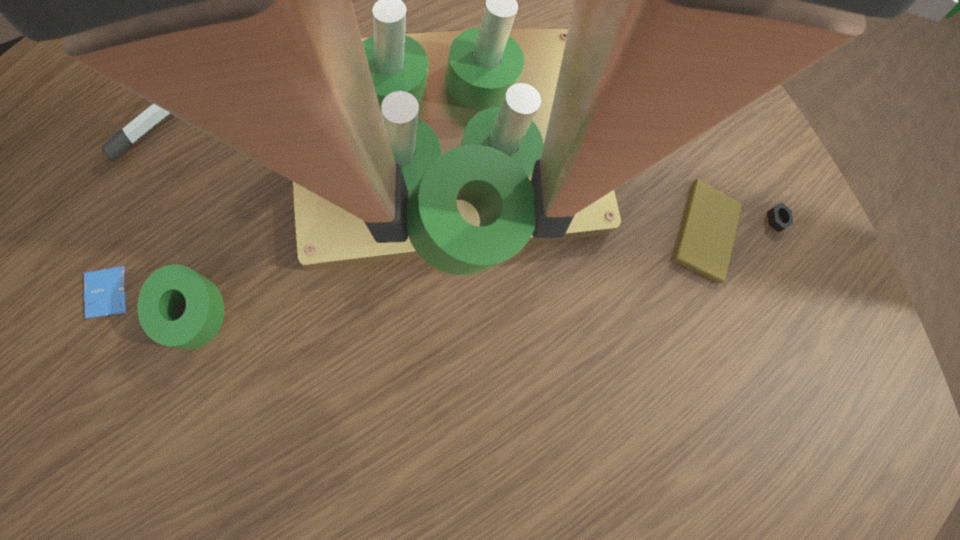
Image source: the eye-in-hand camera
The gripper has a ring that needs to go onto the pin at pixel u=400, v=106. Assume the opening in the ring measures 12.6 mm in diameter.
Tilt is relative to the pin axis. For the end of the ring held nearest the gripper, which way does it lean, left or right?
right

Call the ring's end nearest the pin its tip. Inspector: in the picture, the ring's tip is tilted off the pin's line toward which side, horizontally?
Left

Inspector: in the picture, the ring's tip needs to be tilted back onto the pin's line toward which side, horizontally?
Right

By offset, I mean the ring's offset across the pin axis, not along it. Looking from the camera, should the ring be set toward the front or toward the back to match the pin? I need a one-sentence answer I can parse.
It should be set toward the back.

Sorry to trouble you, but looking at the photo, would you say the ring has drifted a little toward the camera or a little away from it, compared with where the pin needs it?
toward

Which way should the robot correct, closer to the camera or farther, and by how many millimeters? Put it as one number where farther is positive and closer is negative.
+37.1 mm

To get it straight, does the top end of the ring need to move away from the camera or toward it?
Away

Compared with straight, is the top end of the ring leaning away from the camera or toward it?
Toward

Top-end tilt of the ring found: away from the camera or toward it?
The top end is tilted 2° toward the camera.

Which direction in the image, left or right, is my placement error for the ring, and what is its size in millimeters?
Right, 22.9 mm

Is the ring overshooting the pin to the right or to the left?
right
